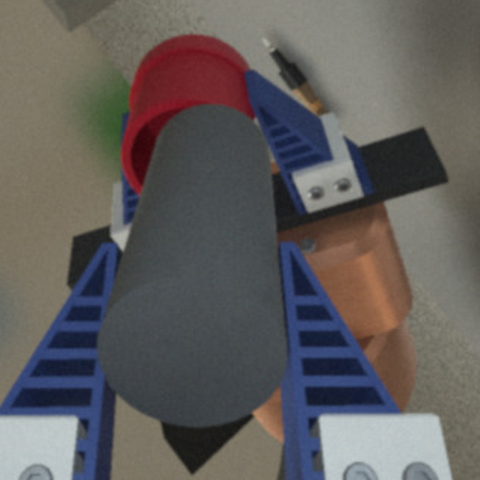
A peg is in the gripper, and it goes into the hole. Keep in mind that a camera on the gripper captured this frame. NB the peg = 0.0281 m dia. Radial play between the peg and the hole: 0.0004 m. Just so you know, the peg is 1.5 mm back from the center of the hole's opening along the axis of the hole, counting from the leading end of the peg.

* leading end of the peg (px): (211, 157)
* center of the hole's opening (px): (189, 159)
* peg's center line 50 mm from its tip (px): (198, 290)
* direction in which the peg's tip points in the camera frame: [0.05, -0.36, 0.93]
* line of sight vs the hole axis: 32.1°
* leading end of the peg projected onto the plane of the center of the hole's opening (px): (211, 154)
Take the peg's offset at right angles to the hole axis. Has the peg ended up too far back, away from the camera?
No
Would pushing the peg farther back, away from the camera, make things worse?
No
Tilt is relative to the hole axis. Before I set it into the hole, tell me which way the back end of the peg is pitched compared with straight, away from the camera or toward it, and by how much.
Toward the camera by 5.1°
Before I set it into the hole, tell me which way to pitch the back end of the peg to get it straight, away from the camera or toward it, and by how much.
Away from the camera by 5.1°
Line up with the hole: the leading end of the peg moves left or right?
left
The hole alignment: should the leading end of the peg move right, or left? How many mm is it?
left, 6 mm
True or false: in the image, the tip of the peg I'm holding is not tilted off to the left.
True
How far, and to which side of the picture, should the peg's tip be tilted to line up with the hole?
2.6° to the left
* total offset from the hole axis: 6 mm
